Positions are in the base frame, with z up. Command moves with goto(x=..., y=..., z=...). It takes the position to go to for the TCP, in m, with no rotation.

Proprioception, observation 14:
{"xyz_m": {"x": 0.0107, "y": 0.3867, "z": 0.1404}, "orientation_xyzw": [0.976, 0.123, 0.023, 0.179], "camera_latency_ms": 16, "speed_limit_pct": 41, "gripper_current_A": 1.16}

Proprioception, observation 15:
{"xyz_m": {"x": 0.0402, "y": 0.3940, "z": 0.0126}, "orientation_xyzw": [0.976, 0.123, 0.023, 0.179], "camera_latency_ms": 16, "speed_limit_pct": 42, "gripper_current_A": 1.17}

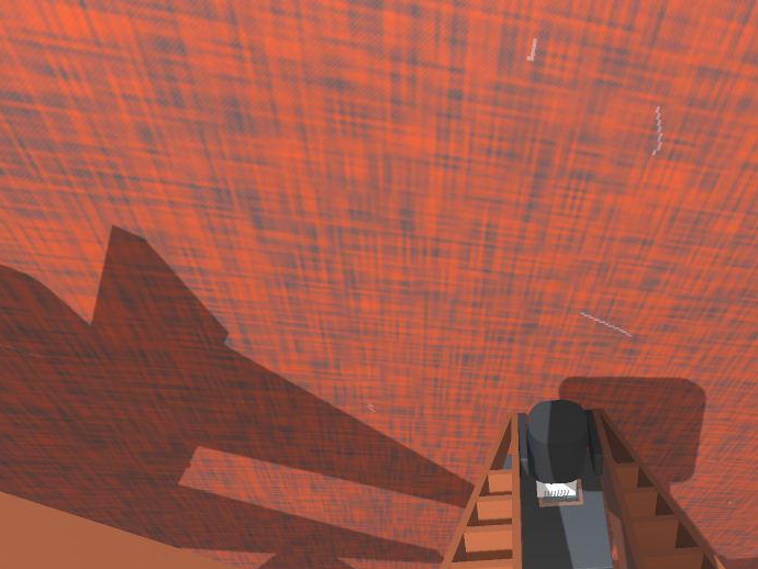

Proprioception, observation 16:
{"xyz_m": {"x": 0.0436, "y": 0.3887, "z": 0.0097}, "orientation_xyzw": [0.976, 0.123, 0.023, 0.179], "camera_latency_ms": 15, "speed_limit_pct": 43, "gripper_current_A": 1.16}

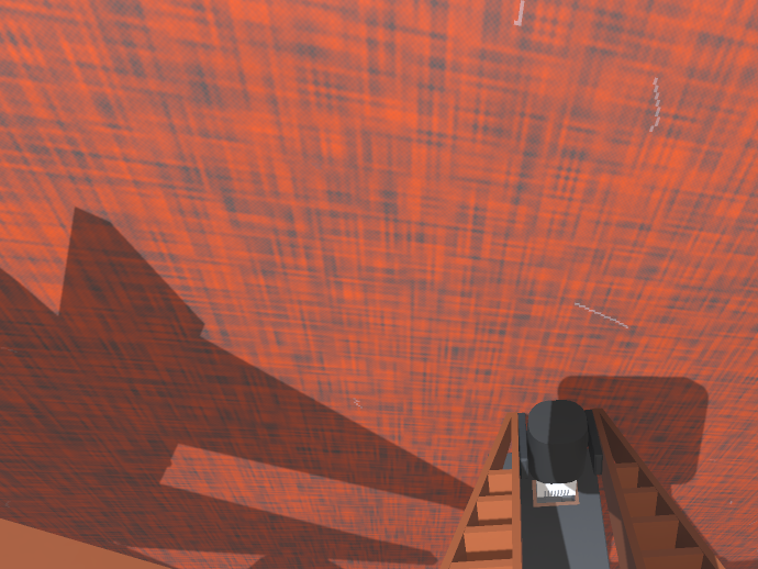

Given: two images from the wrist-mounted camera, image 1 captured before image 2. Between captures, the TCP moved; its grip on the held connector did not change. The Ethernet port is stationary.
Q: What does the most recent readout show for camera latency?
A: 15 ms
